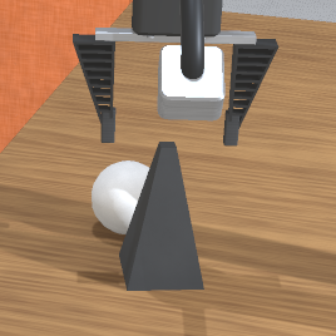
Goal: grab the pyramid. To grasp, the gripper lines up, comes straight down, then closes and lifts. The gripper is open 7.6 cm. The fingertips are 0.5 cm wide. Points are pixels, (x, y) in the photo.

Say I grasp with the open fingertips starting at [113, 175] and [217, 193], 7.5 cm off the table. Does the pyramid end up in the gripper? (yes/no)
no
